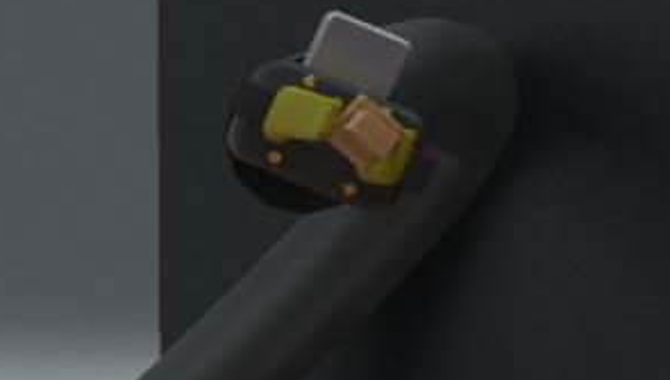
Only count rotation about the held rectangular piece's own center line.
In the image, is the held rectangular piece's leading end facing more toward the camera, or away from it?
Toward
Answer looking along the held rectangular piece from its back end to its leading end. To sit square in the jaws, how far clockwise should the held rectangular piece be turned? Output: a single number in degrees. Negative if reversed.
17.8
